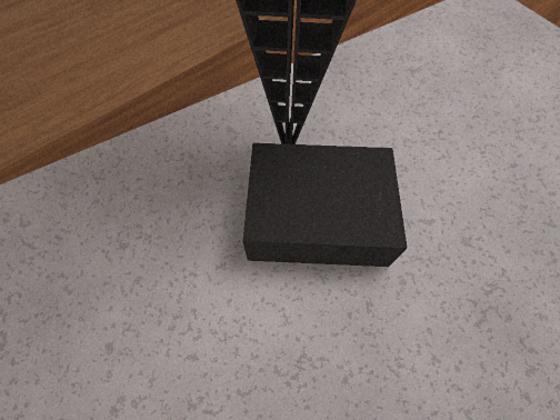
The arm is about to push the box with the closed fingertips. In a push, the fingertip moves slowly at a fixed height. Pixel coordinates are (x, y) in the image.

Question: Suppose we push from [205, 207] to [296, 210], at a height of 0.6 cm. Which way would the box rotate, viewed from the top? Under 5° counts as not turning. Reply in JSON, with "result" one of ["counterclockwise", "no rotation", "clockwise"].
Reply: {"result": "no rotation"}
